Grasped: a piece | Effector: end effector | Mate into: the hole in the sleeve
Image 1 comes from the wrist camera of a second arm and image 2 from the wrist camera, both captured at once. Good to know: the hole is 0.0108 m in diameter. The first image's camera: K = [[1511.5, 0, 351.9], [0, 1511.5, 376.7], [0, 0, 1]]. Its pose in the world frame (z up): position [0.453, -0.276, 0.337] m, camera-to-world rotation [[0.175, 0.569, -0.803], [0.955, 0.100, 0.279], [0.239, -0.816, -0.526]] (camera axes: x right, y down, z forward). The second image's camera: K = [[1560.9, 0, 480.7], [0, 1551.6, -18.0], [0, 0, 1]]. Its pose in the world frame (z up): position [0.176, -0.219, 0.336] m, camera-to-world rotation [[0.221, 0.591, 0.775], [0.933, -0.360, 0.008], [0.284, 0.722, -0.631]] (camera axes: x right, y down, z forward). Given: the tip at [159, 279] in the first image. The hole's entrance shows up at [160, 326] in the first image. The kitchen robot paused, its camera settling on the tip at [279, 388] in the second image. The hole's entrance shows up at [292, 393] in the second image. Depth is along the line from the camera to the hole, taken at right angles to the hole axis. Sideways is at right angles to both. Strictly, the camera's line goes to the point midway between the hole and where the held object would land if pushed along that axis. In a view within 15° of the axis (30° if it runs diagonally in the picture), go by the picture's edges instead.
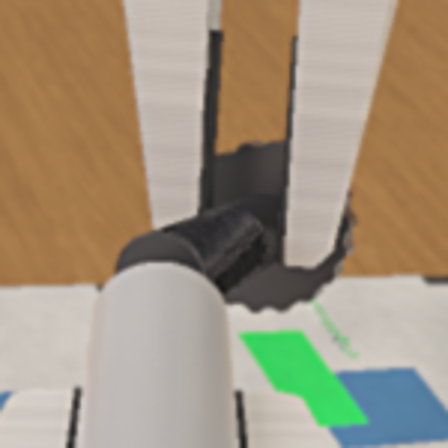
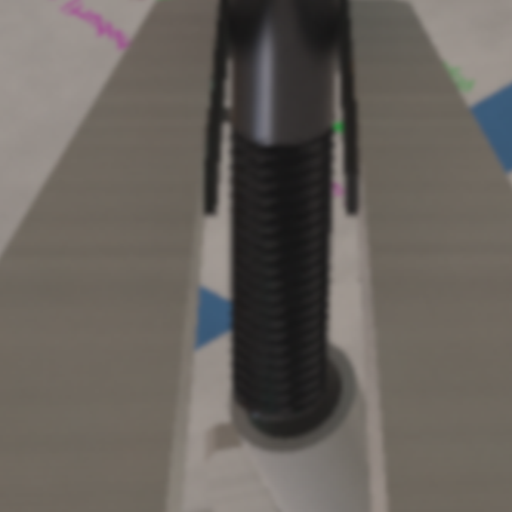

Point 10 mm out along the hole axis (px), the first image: [160, 284]
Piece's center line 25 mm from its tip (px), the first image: [213, 252]
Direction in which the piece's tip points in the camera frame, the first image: [-0.13, 0.19, -0.97]
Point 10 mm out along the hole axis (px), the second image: [269, 342]
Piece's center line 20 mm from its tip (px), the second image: [281, 230]
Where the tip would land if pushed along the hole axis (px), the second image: [292, 415]
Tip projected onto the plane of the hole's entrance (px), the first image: [158, 302]
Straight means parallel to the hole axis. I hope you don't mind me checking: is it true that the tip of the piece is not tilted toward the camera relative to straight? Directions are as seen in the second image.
No
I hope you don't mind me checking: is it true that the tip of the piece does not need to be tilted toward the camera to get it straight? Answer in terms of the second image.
Yes
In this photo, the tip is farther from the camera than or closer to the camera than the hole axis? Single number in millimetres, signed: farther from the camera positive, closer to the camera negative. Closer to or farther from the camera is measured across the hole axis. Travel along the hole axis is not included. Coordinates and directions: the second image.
-2.4
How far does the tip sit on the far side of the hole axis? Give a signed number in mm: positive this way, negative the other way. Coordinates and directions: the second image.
-2.4
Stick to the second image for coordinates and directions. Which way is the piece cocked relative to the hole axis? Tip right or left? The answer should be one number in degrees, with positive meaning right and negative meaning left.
-19
